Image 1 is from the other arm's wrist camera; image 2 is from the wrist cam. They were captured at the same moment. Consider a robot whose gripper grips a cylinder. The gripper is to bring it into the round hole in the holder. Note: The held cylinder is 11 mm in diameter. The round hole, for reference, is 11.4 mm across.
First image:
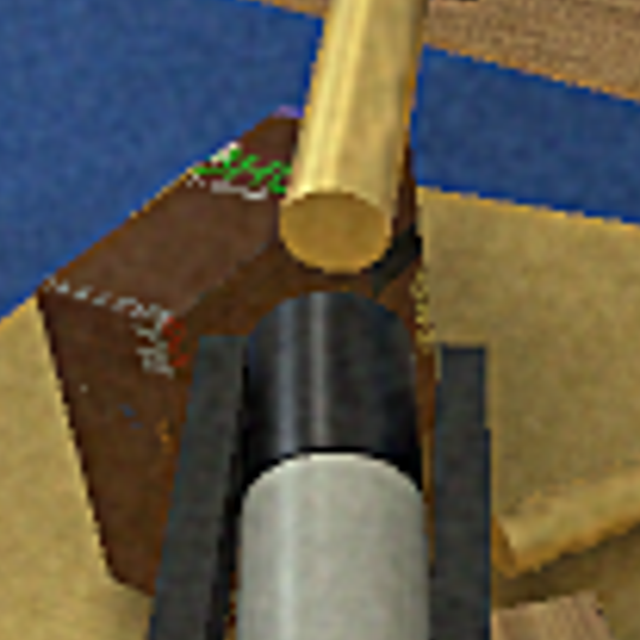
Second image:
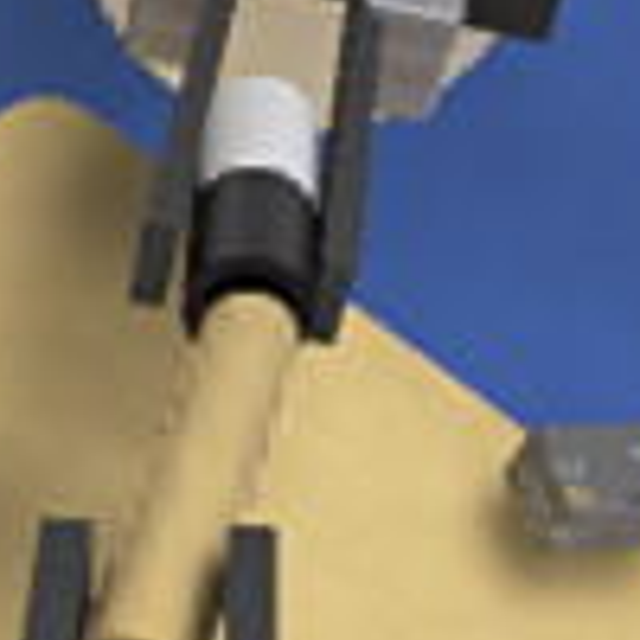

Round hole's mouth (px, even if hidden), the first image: (330, 356)
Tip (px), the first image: (334, 231)
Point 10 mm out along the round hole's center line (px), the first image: (329, 290)
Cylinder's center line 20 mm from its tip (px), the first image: (360, 101)
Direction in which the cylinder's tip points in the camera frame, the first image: [-0.19, 0.76, -0.62]
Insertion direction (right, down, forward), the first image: [-0.05, 0.69, -0.72]
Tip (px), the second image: (249, 338)
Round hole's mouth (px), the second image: (247, 313)
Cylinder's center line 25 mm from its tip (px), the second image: (212, 448)
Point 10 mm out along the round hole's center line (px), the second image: (245, 361)
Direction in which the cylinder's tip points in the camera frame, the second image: [0.23, -0.57, 0.79]
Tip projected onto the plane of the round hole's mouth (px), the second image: (252, 275)
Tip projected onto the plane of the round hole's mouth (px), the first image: (335, 315)

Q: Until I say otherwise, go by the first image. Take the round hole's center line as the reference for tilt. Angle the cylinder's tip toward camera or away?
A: toward

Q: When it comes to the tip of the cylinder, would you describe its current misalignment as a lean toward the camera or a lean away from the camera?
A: Away

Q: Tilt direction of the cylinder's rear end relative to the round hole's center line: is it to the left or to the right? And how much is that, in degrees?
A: 9° right

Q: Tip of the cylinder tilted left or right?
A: Left

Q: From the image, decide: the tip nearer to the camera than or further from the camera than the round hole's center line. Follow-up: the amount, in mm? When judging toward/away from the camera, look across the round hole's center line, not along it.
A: 5.1 mm nearer

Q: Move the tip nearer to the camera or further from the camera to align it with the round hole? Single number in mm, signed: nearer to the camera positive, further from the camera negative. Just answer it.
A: -5.1

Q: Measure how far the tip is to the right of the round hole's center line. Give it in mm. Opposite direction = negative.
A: 0.6

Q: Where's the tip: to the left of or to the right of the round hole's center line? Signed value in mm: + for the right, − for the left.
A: 0.6
